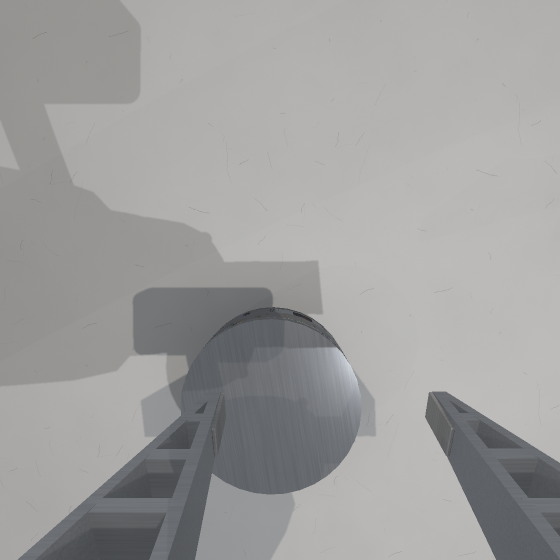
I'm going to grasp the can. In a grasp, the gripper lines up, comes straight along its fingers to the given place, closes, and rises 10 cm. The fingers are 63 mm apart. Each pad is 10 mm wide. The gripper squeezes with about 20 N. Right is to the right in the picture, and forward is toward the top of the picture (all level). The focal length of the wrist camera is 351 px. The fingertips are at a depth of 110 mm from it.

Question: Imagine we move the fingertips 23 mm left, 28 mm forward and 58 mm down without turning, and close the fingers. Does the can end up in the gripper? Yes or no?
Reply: No
